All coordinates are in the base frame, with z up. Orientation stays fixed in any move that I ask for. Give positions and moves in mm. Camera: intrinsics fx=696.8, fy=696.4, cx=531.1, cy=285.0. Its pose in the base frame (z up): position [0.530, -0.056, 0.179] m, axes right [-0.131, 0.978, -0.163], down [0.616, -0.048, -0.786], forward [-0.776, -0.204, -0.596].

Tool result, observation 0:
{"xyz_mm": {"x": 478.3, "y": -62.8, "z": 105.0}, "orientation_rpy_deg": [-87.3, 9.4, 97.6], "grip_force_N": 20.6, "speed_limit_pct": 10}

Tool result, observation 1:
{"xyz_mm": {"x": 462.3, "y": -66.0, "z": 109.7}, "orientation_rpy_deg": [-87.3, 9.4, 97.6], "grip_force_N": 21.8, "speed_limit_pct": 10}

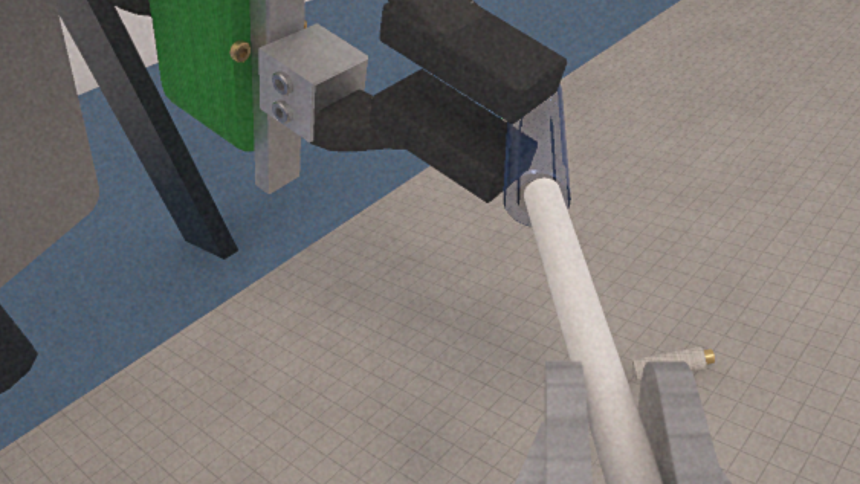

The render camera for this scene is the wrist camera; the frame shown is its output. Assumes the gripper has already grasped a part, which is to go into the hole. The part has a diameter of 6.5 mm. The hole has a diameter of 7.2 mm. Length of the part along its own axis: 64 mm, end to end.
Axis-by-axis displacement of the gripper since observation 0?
{"x": -16.0, "y": -3.2, "z": 4.7}
